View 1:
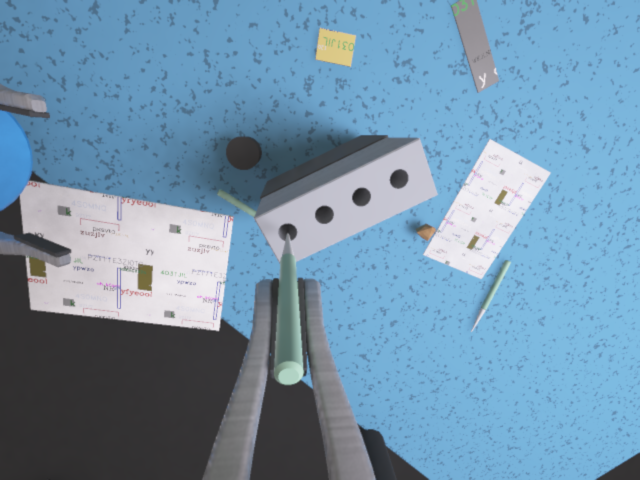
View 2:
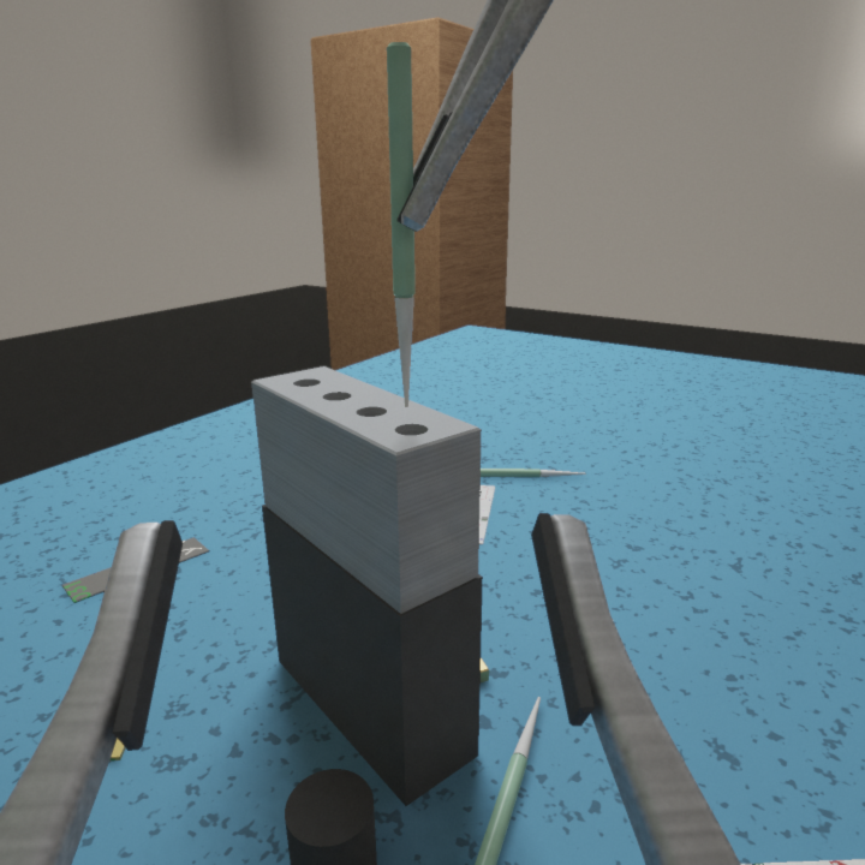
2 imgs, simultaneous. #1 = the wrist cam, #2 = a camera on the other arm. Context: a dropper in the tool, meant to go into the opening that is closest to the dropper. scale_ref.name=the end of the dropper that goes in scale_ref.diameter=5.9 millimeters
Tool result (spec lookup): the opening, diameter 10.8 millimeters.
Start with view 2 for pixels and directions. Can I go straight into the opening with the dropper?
Yes. It's lined up and straight, so push it straight in.
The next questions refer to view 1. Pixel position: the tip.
(287, 234)
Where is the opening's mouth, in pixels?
(287, 232)
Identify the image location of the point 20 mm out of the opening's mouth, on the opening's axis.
(287, 244)
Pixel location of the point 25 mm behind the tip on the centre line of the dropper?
(287, 251)
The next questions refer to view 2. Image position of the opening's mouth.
(411, 429)
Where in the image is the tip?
(406, 406)
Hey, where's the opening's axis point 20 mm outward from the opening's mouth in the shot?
(410, 369)
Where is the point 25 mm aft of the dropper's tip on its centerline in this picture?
(404, 328)
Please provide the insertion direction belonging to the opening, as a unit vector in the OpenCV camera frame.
[0.01, 0.93, 0.36]
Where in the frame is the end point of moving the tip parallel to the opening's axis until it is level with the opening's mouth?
(407, 429)
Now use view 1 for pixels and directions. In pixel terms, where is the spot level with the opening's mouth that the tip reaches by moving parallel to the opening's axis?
(287, 230)
